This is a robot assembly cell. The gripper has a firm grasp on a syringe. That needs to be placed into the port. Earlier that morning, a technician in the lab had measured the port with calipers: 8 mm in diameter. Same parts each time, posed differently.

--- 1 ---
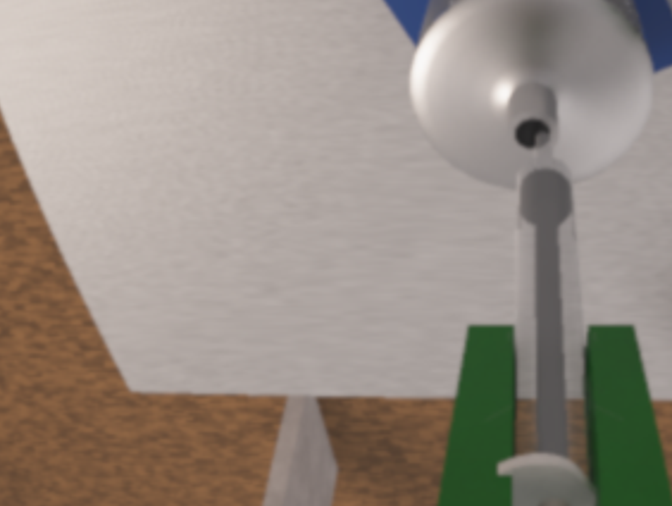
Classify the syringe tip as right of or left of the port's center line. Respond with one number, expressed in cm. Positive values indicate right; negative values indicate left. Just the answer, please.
0.2
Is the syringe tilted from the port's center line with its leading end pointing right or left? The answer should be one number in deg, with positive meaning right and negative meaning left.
0.0
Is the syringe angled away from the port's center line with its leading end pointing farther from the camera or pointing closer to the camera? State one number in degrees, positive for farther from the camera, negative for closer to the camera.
0.0
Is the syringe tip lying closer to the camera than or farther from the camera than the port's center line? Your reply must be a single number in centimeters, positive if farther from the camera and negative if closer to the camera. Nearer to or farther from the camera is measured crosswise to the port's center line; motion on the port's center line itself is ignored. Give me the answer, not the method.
0.0
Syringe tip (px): (543, 138)

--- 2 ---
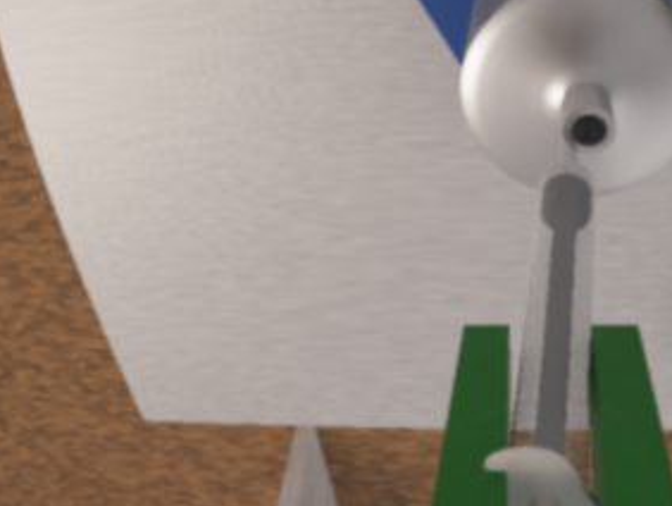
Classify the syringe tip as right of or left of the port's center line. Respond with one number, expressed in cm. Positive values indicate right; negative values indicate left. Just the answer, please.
-0.4
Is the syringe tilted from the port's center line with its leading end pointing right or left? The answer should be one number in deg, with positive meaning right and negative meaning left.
4.7
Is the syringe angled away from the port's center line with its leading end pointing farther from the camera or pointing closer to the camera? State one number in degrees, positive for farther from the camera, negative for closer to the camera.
-1.8
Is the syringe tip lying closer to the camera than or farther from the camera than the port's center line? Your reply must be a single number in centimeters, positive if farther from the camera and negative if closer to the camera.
0.3
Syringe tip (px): (570, 145)

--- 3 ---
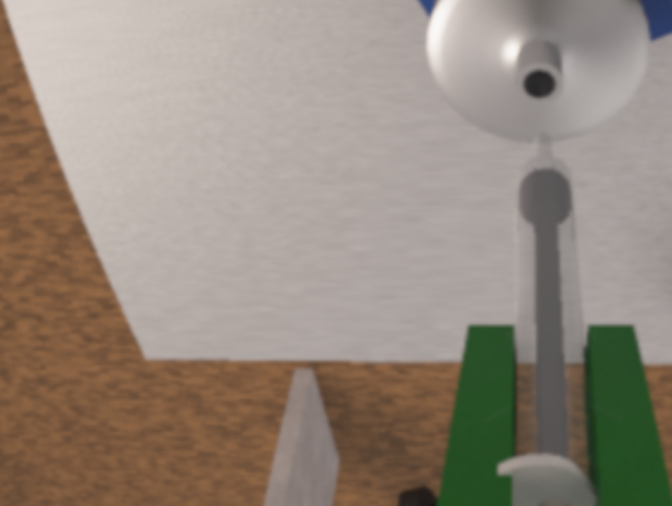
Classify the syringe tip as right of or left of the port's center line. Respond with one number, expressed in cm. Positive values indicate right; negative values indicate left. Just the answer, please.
0.0
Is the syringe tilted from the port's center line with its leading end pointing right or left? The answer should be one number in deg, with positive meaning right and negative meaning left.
-0.1
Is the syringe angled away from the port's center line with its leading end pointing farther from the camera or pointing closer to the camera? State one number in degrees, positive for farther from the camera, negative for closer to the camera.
-0.1
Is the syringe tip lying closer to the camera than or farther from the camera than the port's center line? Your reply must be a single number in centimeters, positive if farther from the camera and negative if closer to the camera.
0.0
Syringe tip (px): (543, 138)

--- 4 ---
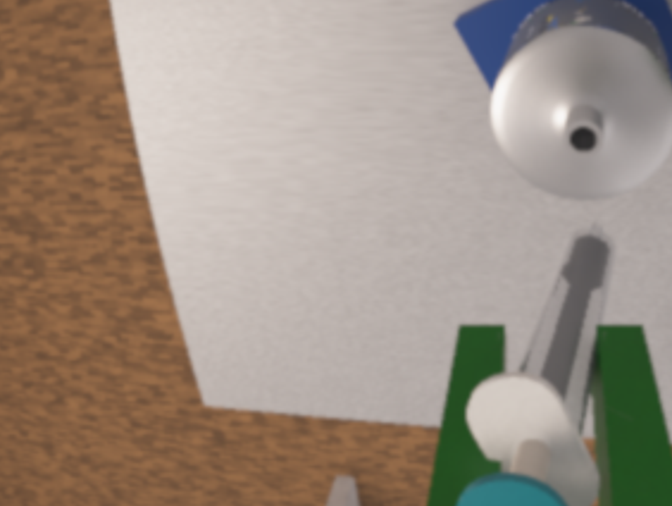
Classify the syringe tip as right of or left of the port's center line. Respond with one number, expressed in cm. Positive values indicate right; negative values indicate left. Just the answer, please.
0.4
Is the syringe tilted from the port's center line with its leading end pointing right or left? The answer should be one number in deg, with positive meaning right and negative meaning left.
4.8
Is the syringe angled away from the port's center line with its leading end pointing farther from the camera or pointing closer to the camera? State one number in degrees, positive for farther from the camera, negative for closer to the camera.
10.4
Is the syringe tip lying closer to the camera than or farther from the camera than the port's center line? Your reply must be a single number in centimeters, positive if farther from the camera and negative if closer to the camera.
0.1
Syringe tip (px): (596, 230)

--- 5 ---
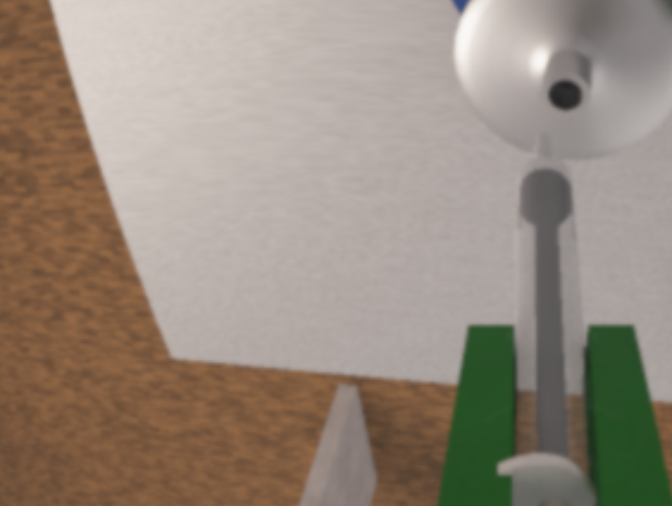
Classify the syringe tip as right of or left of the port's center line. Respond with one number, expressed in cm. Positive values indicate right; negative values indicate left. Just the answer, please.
-0.3
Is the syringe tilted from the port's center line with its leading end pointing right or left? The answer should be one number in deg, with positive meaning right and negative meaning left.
-5.8
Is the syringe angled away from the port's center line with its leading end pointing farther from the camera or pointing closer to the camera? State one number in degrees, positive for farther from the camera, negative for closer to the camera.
-1.7
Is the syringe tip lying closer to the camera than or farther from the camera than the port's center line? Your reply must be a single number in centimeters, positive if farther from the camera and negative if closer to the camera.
0.4
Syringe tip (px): (543, 138)

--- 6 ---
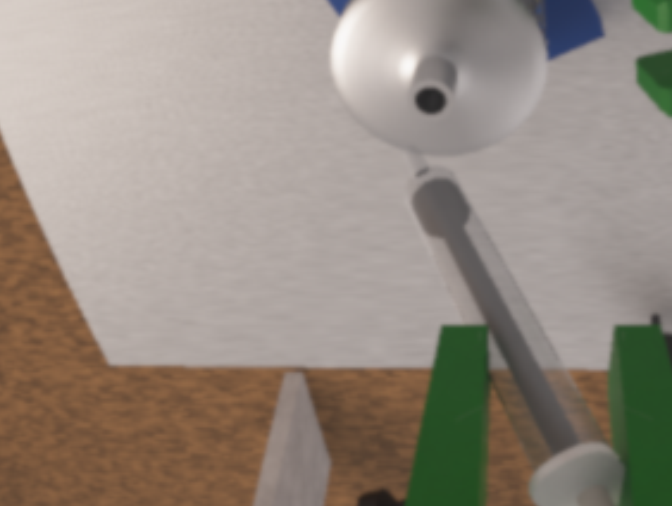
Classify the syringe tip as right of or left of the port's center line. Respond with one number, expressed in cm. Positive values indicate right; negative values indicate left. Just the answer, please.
-0.2
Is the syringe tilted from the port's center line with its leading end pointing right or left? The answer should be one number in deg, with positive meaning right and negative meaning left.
-21.0
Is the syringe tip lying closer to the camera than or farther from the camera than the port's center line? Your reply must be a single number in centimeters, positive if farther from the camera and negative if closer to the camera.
-0.4
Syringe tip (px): (411, 151)
